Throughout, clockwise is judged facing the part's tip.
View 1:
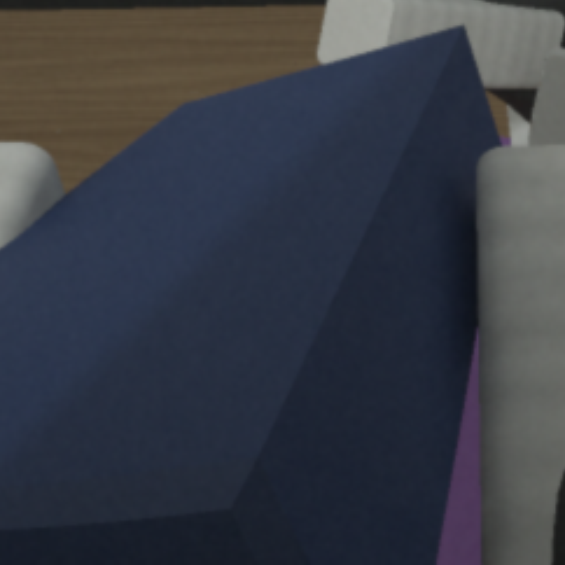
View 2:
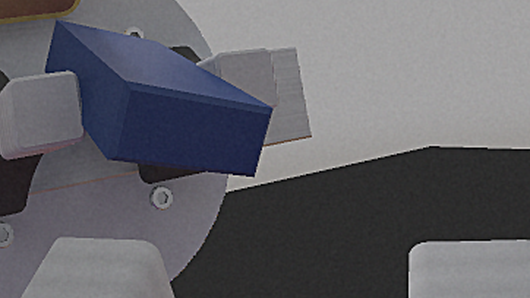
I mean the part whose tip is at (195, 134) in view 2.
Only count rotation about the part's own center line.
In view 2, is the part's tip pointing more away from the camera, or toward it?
toward
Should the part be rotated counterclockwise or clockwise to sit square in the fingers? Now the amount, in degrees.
16° counterclockwise
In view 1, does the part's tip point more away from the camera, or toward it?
away
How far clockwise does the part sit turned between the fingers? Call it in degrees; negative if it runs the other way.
16
